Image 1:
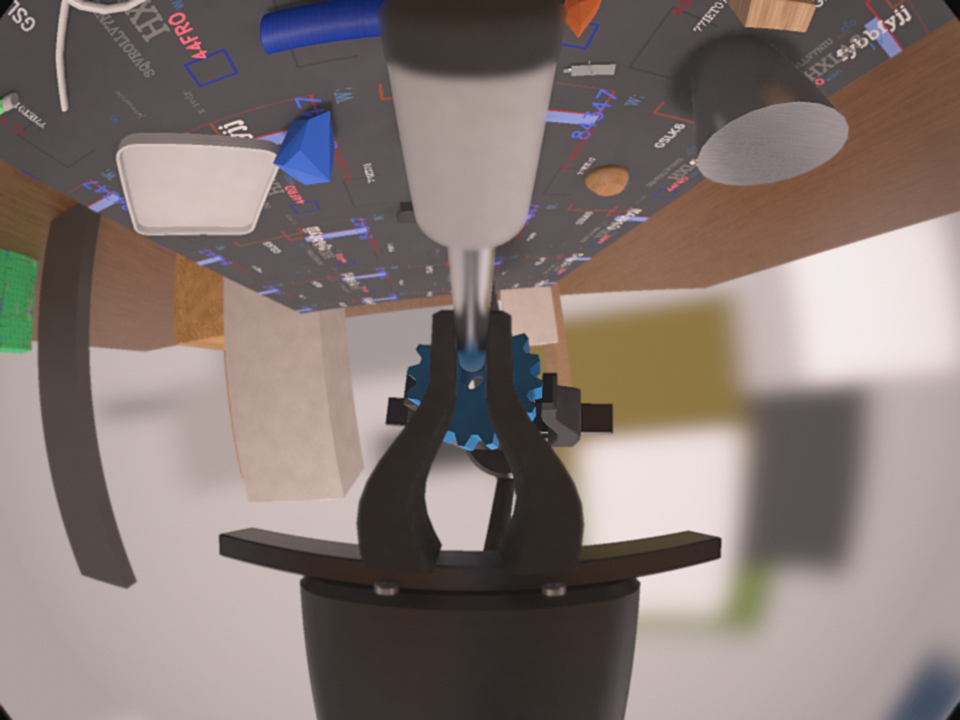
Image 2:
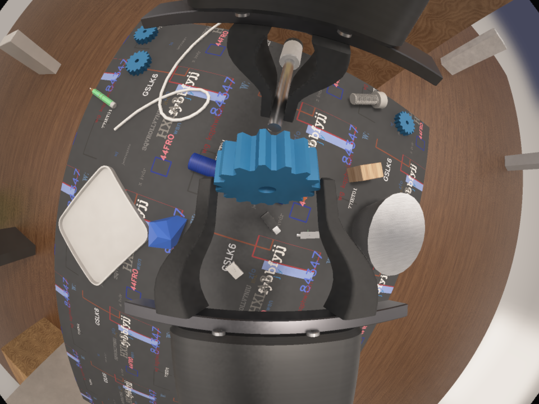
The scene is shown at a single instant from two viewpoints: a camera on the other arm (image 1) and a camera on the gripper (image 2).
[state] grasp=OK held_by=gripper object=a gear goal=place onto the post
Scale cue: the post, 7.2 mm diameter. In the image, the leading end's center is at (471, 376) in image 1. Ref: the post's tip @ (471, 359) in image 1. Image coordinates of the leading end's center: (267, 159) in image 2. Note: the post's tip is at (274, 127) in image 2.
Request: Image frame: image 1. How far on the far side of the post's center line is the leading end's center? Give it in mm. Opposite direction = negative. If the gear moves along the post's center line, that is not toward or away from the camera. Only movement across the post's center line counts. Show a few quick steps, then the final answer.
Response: Image 1: leading end at (471, 376), post at (471, 359)
Image 2: leading end at (267, 159), post at (274, 127)
Let g be the gap along the axis, d the offset away from image 1's camera, and s the offset to the right in image 1
s ≈ 0.0 mm
In image 1 it looks 5.7 mm out along the axis: 0.32 g - 0.95 d = 5.7
In image 2 it looks 15.1 mm out along the axis: 0.79 g + 0.61 d - 0.01 s = 15.1
Solving: g = 18.8 mm, d = 0.3 mm
=> 0.3

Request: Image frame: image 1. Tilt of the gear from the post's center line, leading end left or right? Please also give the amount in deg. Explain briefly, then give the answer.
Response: Leading end at (471, 376)
10 mm back along its center line: (476, 384)
If it were straight, that would be at (472, 384)
The difference has a component of 4.9 px right
At about 2.8 px/mm, that's 4.9 / 2.8 = 1.8 mm
Its back end leans asin(1.8 / 10) = 10° that way, so its leading end points left
=> Left, 10°
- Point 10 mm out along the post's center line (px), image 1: (471, 369)
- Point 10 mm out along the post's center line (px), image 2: (270, 143)
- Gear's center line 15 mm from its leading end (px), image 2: (267, 189)
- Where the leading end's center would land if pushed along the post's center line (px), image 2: (274, 128)
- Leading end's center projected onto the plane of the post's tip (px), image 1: (471, 358)

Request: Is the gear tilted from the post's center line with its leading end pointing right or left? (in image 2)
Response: Left

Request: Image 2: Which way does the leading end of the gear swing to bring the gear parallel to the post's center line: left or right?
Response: Right
